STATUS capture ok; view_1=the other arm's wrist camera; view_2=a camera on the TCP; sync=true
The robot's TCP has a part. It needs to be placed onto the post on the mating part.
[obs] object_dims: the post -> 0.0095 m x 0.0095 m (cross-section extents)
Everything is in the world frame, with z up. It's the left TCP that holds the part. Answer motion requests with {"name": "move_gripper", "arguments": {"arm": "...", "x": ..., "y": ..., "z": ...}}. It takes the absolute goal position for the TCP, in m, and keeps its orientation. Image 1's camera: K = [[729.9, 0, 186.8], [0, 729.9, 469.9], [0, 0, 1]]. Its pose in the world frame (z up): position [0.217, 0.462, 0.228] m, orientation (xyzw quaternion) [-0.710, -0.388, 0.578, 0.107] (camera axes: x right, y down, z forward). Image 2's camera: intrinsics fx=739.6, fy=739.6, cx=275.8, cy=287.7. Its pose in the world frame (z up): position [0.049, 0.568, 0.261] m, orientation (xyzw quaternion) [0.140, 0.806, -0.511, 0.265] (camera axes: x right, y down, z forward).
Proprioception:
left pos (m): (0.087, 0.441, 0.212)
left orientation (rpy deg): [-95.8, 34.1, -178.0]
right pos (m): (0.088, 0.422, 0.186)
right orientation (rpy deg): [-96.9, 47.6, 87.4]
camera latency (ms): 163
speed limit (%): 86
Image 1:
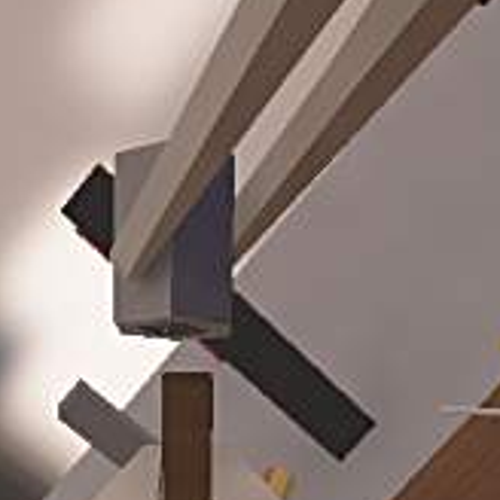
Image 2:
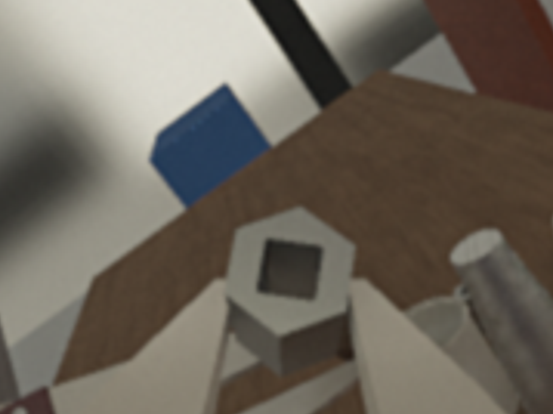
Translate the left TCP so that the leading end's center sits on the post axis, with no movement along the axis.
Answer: {"name": "move_gripper", "arguments": {"arm": "left", "x": 0.079, "y": 0.442, "z": 0.209}}
